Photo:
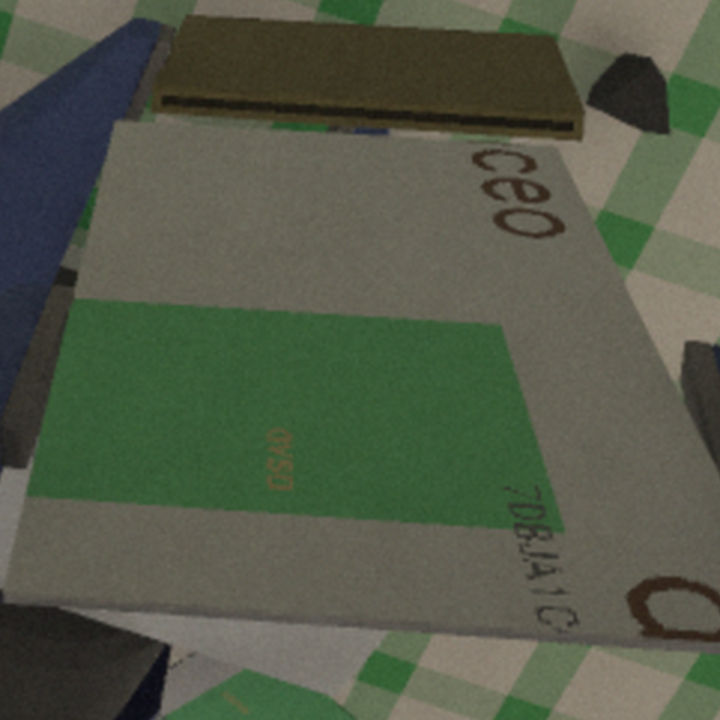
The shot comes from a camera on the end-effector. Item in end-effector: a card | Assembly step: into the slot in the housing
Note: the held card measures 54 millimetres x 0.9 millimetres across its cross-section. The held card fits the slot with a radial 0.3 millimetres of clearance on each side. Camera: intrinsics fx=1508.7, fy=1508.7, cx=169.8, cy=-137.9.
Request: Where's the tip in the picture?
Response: (333, 135)
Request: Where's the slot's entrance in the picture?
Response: (363, 113)
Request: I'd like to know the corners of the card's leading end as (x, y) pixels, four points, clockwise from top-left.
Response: (126, 120), (544, 144), (543, 151), (126, 127)
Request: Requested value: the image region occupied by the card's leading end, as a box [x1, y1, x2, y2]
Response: [126, 120, 544, 151]
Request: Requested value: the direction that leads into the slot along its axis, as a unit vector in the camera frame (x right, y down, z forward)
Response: [0.14, -0.16, 0.98]
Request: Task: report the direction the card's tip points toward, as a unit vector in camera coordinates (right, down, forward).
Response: [0.05, -0.21, 0.98]
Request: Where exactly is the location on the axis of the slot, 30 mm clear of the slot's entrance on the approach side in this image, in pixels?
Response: (360, 198)
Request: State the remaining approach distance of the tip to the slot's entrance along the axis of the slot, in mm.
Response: 15.6 mm
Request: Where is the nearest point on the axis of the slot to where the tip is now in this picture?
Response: (361, 154)
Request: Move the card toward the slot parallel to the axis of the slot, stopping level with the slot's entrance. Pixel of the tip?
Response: (337, 96)
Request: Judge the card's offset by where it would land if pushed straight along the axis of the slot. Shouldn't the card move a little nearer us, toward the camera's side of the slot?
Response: No
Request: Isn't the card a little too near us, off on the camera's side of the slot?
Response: Yes
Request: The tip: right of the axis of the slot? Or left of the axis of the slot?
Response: left
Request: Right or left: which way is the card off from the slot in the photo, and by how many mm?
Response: Left, 3.6 mm
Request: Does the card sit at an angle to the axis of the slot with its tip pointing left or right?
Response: left
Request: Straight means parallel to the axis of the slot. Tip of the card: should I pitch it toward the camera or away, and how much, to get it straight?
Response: Away, 3°
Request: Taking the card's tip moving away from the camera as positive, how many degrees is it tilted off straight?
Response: -3°
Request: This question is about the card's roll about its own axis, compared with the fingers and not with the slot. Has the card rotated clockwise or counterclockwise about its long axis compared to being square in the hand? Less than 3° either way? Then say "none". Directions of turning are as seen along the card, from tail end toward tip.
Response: none
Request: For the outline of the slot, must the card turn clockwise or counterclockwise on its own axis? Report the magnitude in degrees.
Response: 1° counterclockwise
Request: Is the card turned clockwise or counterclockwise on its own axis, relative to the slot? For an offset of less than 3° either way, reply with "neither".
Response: neither
